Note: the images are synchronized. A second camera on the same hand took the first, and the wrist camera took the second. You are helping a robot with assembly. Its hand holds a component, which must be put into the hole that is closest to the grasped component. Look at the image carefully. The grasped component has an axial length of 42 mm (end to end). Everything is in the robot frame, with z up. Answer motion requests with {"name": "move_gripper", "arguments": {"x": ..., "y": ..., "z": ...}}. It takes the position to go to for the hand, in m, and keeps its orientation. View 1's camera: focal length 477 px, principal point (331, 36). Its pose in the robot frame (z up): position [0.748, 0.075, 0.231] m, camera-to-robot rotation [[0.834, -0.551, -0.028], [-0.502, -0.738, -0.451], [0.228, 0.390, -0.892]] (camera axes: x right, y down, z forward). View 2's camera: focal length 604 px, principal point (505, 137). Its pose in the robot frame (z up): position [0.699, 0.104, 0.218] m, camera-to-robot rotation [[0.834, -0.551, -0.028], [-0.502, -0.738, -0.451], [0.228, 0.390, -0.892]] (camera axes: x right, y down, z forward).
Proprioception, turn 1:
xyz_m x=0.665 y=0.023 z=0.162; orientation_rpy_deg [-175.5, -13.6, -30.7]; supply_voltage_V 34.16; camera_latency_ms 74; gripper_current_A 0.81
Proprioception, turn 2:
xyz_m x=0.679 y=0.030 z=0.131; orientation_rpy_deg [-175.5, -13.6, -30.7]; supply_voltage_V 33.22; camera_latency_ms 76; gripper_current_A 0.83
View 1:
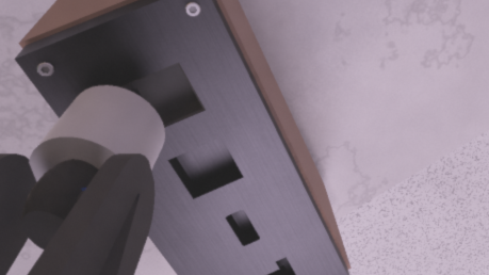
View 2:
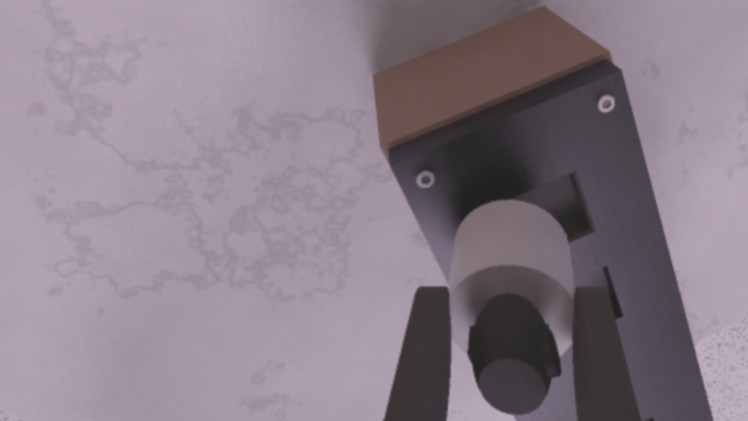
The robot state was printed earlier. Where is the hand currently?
x=0.679 y=0.030 z=0.131
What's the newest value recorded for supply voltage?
33.22 V
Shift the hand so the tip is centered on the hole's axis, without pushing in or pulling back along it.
{"name": "move_gripper", "arguments": {"x": 0.688, "y": 0.026, "z": 0.131}}
